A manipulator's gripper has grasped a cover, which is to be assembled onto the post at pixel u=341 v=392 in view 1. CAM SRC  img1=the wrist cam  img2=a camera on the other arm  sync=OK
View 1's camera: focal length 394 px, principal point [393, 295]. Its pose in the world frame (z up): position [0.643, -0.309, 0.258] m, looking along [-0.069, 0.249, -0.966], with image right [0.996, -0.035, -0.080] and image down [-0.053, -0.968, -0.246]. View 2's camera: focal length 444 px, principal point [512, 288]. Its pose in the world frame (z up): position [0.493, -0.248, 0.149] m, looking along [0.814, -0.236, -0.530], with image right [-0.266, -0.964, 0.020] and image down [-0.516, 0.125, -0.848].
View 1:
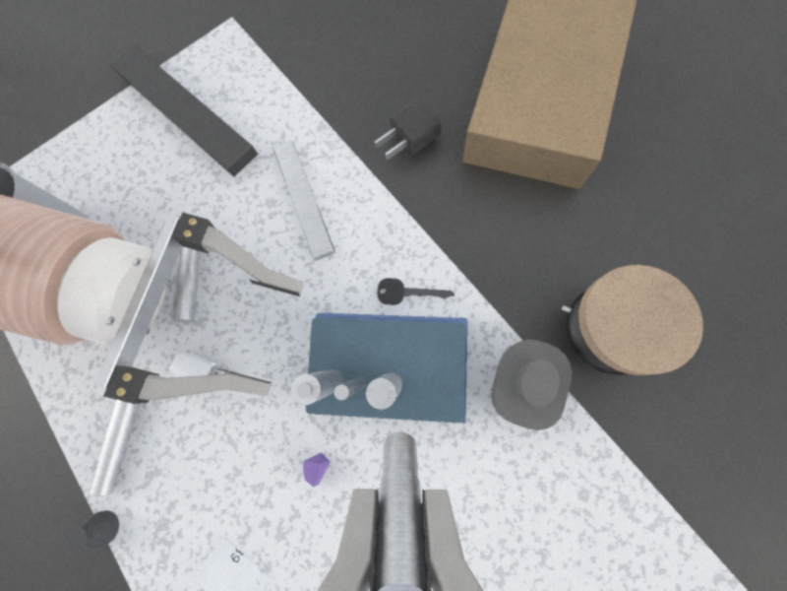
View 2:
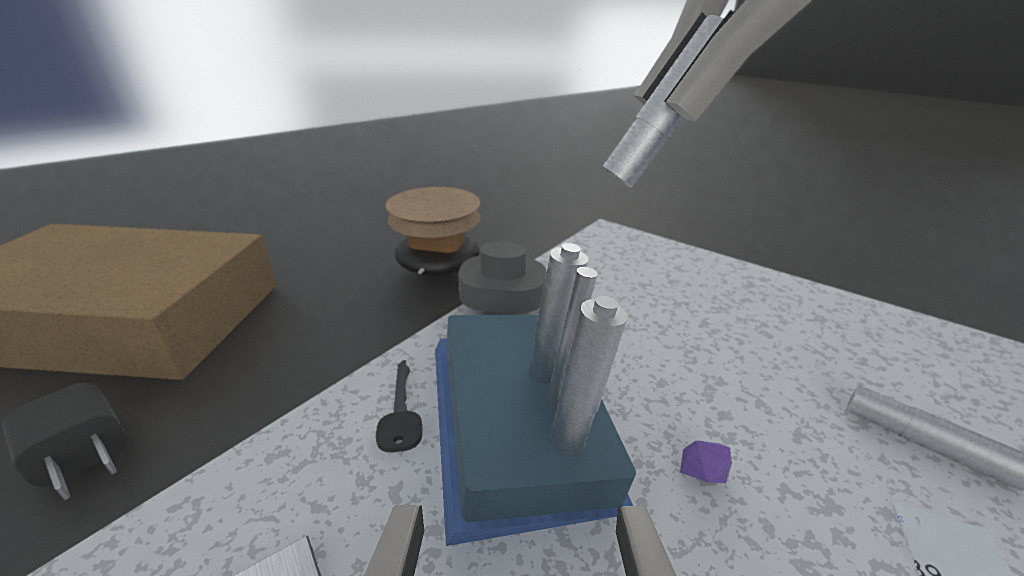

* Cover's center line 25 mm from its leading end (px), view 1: [400, 499]
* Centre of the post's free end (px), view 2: [587, 272]
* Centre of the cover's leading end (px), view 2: [616, 177]
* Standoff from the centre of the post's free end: 23 mm
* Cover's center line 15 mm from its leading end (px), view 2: [643, 140]
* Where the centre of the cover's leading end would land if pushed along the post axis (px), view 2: [601, 235]
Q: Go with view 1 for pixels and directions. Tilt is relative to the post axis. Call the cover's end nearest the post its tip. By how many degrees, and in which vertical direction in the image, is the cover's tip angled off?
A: 28° up
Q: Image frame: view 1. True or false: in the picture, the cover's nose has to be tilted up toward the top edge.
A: False
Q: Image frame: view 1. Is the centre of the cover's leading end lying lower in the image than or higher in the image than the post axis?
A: Lower
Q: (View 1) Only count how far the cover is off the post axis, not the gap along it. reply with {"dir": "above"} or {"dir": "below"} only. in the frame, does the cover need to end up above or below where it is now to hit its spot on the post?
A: {"dir": "above"}
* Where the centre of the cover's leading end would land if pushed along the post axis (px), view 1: [403, 432]
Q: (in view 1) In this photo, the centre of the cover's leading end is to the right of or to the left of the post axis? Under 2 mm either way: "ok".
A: Right
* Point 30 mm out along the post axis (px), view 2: [609, 181]
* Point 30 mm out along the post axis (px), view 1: [324, 400]
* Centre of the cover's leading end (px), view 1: [400, 445]
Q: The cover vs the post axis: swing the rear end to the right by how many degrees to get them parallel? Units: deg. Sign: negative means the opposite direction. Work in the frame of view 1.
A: -4
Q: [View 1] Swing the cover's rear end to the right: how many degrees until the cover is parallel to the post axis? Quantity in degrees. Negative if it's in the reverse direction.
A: -4
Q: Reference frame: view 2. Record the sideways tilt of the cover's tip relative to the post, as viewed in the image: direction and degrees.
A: Left, 23°
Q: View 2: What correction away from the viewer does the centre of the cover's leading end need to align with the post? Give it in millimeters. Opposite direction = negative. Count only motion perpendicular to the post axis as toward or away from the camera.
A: -33
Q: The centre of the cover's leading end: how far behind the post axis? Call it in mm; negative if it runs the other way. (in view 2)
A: 33
